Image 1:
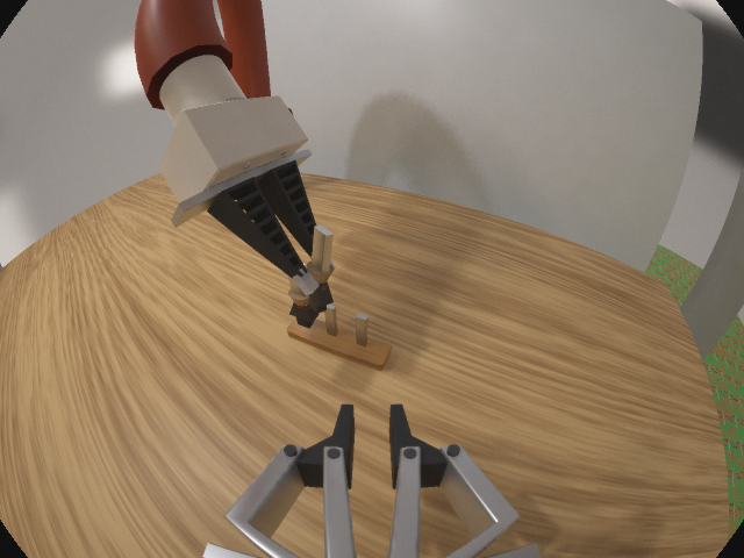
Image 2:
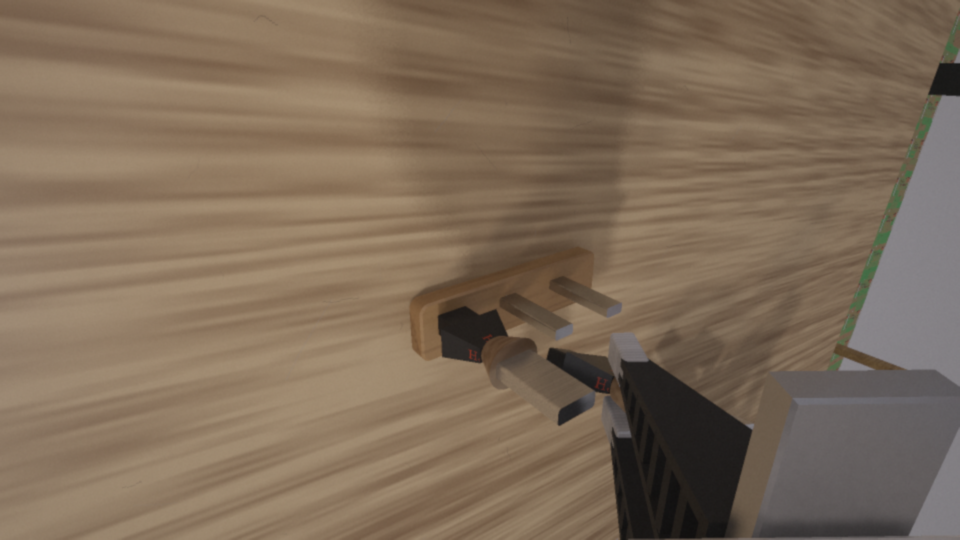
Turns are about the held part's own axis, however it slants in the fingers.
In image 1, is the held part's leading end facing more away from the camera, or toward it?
Away

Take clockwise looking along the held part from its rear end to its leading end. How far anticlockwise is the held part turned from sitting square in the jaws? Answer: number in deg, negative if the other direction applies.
-27

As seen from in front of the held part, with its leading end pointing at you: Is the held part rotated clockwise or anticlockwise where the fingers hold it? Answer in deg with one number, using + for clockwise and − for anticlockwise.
-27
